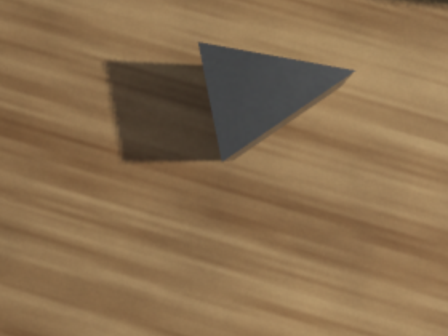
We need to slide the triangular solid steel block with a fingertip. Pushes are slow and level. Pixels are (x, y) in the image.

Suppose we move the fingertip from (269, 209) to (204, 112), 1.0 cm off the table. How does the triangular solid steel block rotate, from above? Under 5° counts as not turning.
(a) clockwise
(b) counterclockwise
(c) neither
a

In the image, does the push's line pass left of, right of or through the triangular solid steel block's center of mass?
Left of it

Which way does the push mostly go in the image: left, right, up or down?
up
